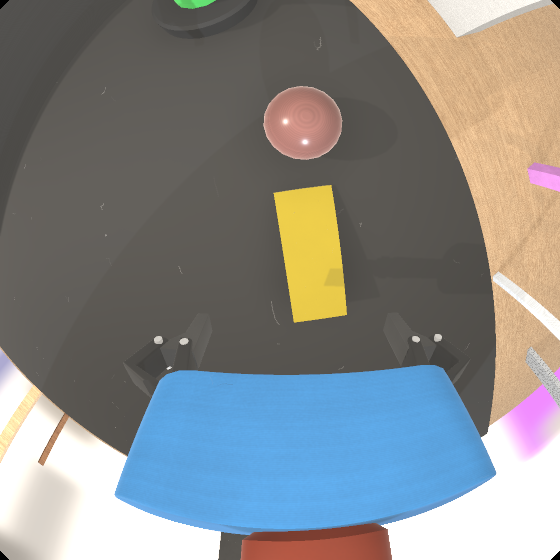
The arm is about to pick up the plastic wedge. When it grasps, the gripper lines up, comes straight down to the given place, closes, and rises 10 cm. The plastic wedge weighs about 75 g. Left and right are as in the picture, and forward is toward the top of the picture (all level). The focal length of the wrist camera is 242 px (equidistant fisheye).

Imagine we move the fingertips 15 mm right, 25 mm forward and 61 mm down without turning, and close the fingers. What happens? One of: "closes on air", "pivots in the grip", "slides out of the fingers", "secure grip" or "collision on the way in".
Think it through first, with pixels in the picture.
Open fingertips: [245, 248] and [381, 249]
Their height above the table: 24 mm
Way in: clear.
Between the pads: nothing. They close 7 mm short of it.
Answer: closes on air

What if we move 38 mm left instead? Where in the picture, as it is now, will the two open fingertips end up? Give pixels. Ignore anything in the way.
[156, 319] and [326, 323]

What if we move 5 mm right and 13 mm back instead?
[221, 339] and [387, 337]
